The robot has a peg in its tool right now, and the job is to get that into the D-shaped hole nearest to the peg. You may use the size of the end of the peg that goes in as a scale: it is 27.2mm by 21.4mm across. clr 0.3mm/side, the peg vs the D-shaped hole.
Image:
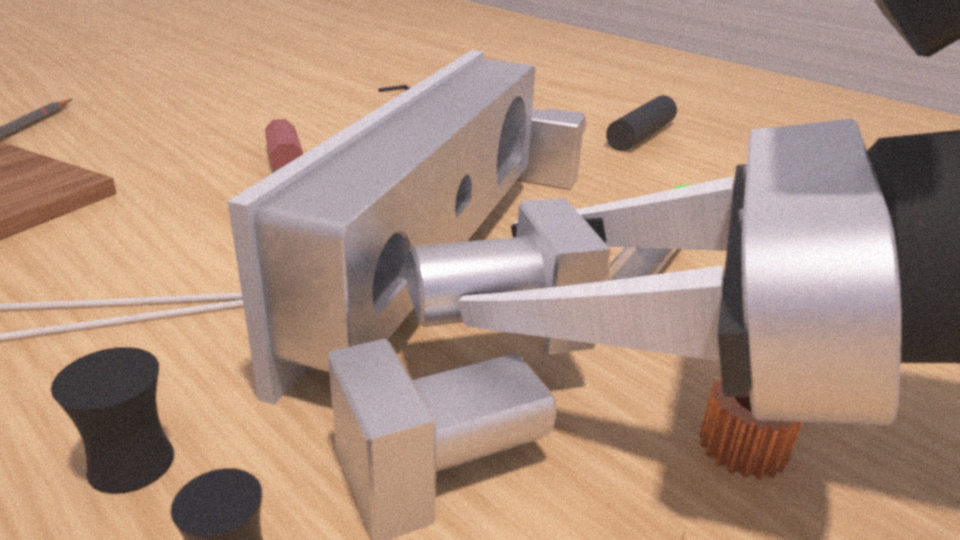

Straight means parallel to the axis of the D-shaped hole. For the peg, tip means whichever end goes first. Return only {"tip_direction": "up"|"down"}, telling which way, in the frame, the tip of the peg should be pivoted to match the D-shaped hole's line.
{"tip_direction": "up"}
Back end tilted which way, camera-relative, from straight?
Away from the camera.
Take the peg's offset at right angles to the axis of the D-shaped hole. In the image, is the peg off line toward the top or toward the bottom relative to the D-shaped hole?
Toward the bottom
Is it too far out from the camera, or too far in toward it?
Too far in toward the camera, 4 mm.
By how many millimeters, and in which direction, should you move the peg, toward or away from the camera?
4 mm away from the camera
